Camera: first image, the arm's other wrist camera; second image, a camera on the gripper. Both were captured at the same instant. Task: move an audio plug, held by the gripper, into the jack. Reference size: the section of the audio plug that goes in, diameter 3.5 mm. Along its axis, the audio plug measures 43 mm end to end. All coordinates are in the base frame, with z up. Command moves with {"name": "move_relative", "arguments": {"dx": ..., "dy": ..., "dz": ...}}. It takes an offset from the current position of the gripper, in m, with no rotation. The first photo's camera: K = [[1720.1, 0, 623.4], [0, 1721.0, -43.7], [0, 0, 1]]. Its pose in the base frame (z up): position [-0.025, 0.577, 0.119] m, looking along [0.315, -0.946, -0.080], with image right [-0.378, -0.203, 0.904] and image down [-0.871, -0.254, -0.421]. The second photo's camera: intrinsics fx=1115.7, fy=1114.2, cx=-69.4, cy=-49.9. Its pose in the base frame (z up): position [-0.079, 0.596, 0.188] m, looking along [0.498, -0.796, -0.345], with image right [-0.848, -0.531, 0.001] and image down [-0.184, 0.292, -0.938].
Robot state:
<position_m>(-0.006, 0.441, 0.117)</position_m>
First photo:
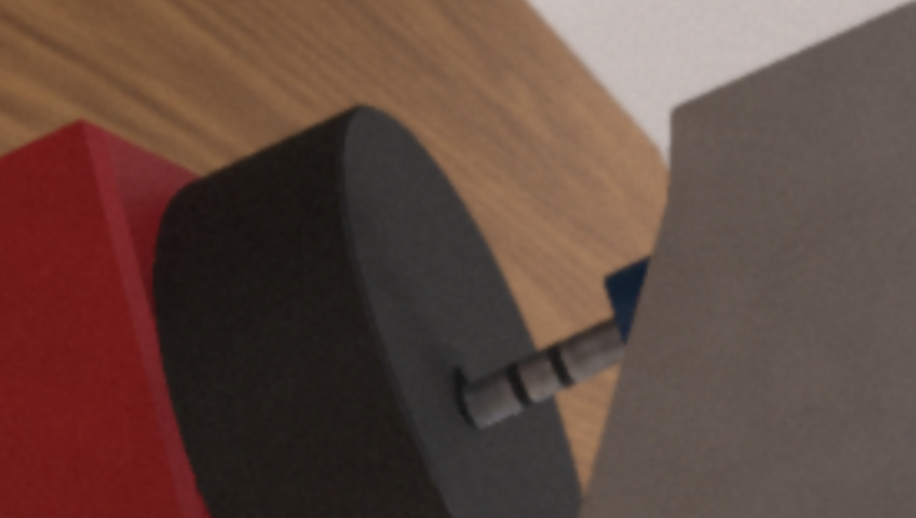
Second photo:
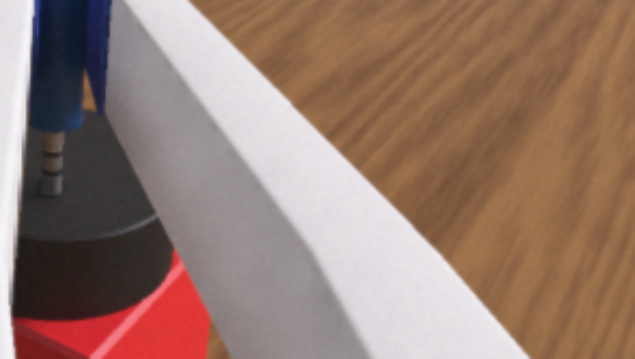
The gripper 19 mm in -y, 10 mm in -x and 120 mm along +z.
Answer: {"name": "move_relative", "arguments": {"dx": -0.010, "dy": -0.019, "dz": 0.120}}
